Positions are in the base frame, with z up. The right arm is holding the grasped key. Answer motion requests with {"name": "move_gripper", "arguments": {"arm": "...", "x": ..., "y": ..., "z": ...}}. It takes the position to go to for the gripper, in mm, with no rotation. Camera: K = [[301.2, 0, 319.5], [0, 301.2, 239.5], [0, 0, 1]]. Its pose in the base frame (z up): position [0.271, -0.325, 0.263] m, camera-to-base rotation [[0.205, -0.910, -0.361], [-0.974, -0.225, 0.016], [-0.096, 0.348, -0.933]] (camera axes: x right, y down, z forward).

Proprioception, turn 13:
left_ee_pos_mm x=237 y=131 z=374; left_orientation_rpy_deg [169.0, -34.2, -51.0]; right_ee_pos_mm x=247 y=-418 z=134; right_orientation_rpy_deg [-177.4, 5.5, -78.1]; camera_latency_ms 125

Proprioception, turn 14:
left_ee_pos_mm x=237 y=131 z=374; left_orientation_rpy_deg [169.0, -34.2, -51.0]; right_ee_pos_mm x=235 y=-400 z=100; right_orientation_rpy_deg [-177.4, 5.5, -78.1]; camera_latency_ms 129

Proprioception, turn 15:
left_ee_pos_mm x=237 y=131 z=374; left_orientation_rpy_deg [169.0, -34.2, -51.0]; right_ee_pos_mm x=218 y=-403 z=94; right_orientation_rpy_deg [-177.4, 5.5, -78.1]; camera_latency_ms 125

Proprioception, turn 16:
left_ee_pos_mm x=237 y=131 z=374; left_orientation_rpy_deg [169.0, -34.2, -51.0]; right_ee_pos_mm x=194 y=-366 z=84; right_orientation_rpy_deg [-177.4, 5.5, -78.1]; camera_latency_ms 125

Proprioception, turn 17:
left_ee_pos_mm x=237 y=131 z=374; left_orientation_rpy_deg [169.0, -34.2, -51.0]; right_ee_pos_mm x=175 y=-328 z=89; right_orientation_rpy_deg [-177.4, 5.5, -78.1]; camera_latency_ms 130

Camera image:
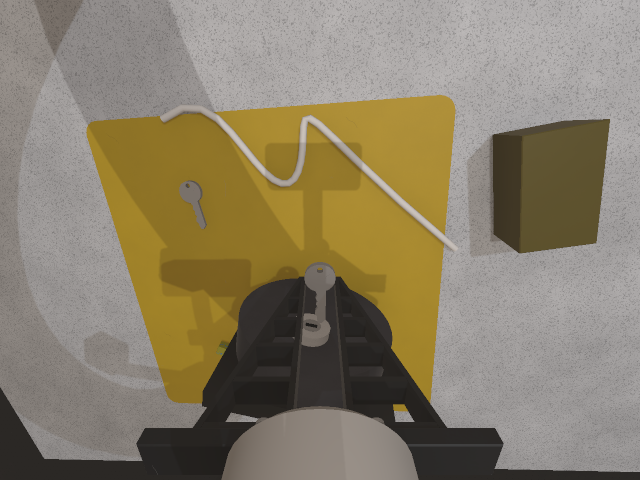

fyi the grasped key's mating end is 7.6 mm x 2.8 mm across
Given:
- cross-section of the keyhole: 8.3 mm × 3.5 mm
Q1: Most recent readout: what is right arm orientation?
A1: [-177.4, 5.5, -78.1]
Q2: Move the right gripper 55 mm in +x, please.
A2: {"name": "move_gripper", "arguments": {"arm": "right", "x": 230, "y": -328, "z": 89}}
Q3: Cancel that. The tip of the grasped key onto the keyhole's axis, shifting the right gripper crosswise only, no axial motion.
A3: {"name": "move_gripper", "arguments": {"arm": "right", "x": 175, "y": -323, "z": 86}}
